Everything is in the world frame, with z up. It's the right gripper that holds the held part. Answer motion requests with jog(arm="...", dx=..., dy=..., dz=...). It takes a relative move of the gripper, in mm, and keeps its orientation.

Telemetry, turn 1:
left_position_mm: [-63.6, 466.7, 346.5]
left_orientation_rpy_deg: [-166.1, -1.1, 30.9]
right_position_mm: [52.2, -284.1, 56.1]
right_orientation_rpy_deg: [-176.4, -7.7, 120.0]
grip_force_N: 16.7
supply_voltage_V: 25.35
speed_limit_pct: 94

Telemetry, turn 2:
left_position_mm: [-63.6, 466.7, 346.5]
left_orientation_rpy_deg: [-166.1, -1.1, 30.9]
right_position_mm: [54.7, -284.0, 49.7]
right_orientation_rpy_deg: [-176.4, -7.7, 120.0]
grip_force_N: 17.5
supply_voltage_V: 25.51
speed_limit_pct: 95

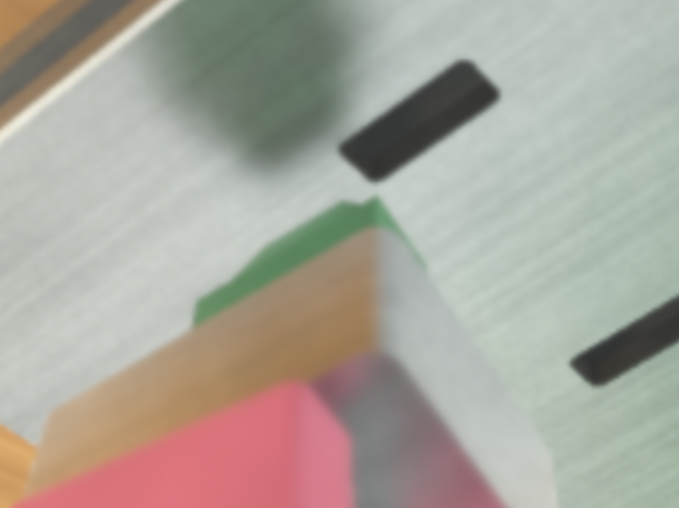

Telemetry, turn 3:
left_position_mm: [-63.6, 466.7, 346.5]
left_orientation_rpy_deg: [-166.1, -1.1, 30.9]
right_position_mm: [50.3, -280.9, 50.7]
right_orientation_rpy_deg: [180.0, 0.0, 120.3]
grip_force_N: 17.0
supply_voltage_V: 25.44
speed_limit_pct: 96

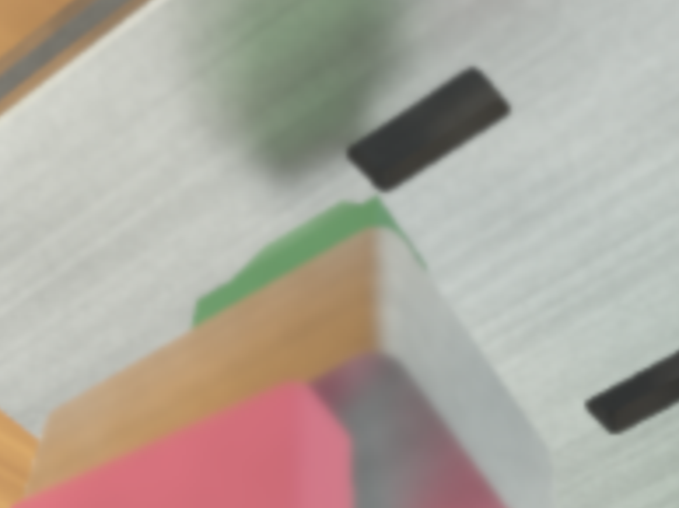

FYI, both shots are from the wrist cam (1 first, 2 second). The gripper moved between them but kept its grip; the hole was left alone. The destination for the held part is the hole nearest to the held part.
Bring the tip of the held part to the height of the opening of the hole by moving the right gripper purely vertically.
jog(arm="right", dx=0.0, dy=0.0, dz=-4.8)

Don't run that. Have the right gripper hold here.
jog(arm="right", dx=0.0, dy=0.0, dz=0.0)
